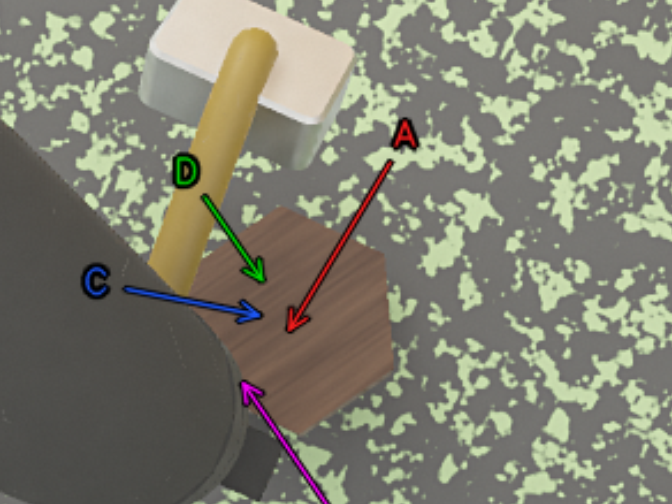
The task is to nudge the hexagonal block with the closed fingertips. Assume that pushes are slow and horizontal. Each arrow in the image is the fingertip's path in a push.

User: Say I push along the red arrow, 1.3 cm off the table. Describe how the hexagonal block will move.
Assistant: It slides along with almost no turn.
